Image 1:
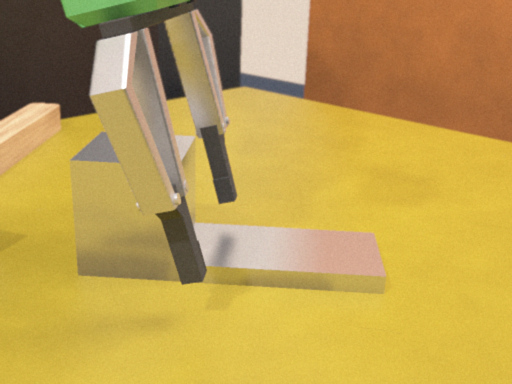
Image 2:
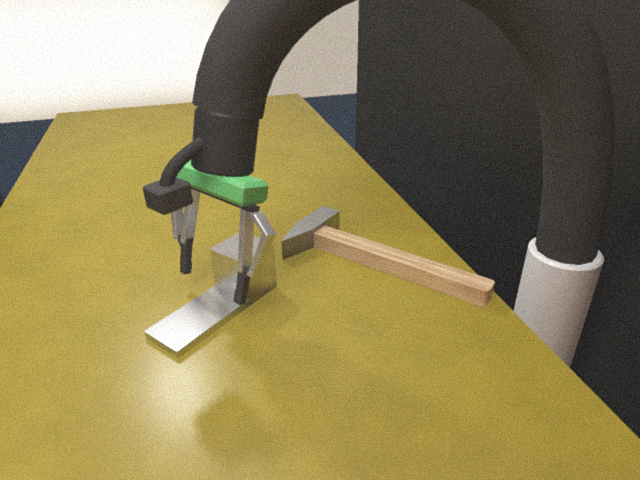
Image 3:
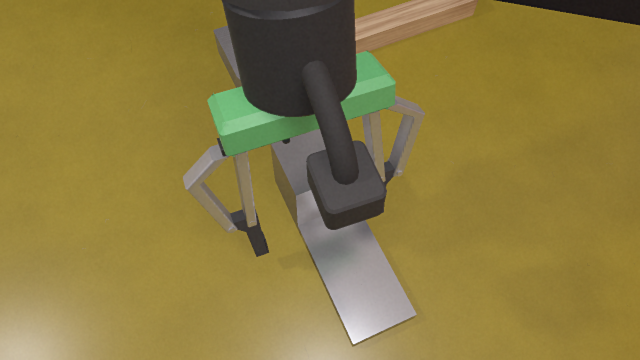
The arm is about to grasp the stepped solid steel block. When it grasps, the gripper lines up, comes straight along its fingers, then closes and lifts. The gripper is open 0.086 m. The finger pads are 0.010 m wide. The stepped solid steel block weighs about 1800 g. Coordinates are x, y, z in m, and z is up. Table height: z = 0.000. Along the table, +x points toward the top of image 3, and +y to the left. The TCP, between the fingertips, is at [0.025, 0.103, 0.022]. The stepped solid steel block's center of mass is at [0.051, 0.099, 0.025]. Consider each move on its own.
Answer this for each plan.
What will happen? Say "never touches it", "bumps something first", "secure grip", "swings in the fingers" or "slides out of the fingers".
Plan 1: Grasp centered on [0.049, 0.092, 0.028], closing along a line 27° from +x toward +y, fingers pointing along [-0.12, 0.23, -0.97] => bumps something first
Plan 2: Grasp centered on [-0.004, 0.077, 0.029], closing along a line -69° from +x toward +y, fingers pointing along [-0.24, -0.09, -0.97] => never touches it
